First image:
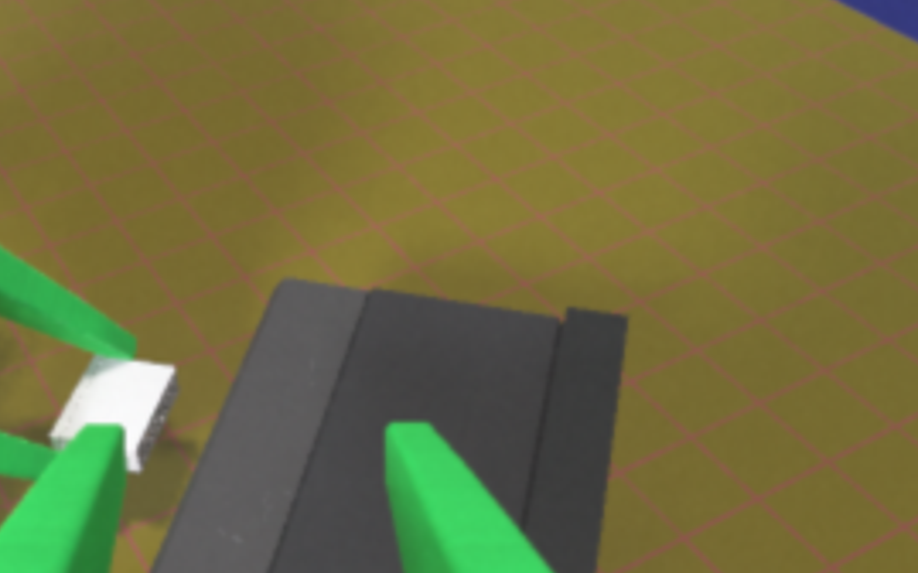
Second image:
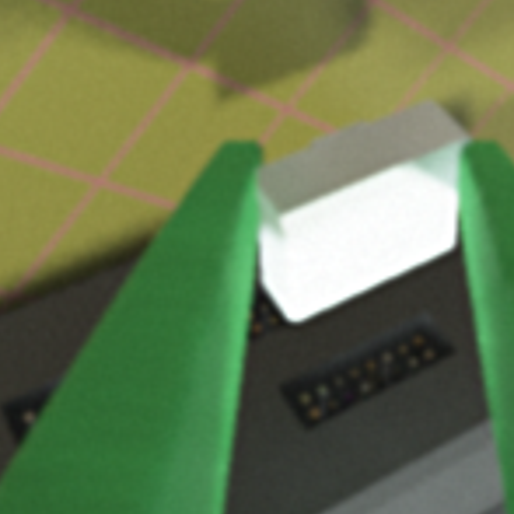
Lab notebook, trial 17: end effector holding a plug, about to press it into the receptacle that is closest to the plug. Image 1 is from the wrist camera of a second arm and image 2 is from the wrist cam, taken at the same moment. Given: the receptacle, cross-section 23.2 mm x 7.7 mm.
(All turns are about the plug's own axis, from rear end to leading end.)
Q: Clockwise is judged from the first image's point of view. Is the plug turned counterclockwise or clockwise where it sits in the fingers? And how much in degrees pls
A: clockwise, 32°
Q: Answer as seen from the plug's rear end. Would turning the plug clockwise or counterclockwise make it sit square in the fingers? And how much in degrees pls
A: clockwise, 32°
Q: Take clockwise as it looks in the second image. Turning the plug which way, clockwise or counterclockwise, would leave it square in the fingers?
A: clockwise
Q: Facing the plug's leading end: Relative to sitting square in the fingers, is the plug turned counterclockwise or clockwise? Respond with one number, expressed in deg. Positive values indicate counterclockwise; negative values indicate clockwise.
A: -32
